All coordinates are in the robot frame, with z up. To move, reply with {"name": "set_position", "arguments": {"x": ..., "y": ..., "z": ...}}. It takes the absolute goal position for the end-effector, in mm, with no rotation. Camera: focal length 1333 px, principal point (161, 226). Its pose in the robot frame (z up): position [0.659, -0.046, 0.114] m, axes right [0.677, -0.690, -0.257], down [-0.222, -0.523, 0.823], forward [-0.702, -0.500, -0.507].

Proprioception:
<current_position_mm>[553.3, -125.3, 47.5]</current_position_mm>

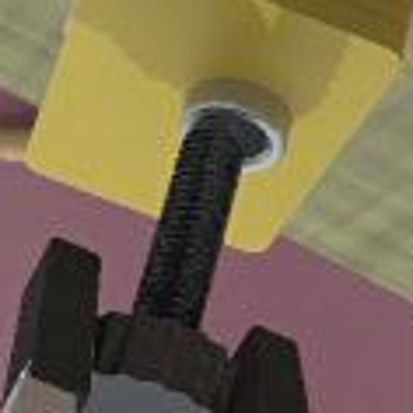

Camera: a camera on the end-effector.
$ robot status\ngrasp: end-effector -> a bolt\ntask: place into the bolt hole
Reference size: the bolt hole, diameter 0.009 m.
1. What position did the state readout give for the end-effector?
[553.3, -125.3, 47.5]
